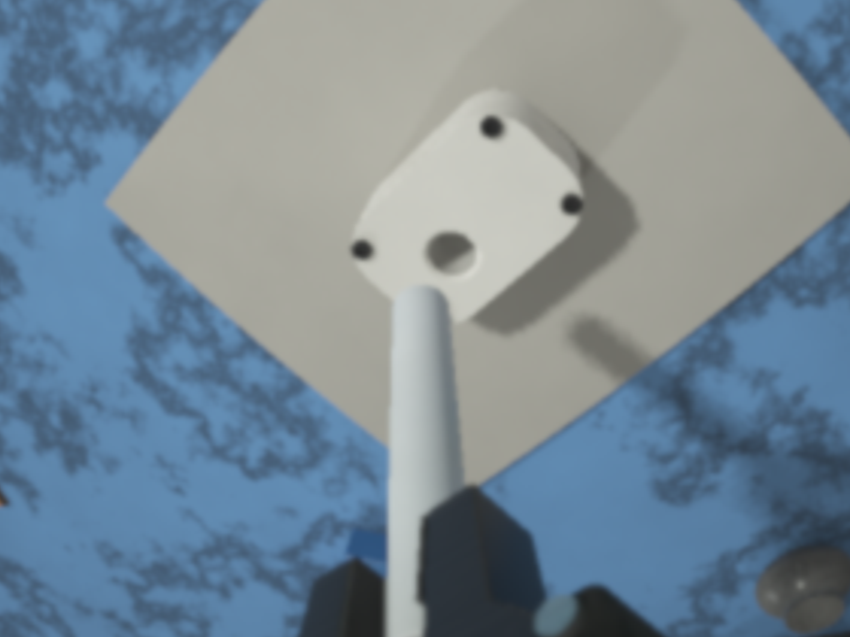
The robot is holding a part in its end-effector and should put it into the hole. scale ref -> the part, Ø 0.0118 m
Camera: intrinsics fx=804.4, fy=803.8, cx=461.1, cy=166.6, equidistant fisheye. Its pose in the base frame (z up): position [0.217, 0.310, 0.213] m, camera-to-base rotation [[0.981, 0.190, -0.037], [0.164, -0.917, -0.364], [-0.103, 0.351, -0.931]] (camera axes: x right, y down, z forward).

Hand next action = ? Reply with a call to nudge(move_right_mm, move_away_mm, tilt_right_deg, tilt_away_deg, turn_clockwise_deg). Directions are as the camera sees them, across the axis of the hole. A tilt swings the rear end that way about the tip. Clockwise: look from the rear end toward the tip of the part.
nudge(3.6, 2.4, -9, 1, 0)

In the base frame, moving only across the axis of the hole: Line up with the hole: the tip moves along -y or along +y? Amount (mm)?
-y, 2.7 mm

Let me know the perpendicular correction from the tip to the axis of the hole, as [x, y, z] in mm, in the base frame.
[3.4, -2.7, 0.0]

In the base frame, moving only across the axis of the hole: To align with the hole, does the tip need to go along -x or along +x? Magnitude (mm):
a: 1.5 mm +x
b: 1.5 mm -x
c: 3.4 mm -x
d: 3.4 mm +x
d

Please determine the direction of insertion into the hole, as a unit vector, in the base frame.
[0.00, 0.00, -1.00]
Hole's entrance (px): (452, 256)
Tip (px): (421, 308)
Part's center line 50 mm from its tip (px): (426, 470)
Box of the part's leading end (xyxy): [393, 284, 449, 331]
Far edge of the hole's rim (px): (446, 276)
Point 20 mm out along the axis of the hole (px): (442, 296)
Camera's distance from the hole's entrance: 20.0 cm
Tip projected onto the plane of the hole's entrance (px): (440, 243)
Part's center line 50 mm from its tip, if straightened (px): (375, 464)
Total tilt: 9.3°
